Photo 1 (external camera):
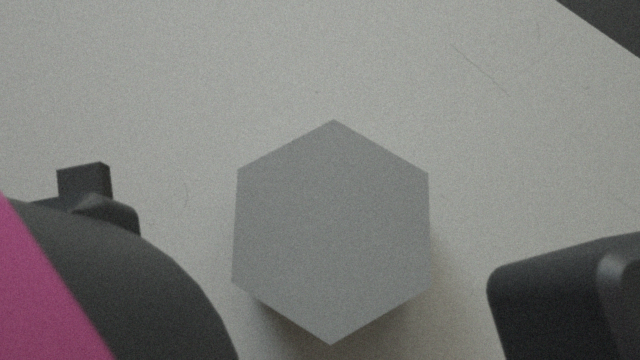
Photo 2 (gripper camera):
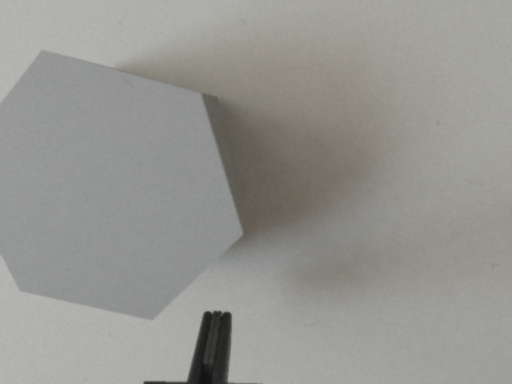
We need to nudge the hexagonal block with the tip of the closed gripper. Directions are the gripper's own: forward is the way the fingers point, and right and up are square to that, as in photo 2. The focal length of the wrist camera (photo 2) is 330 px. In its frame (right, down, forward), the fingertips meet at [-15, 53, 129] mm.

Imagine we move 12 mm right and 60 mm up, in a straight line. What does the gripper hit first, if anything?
The hexagonal block
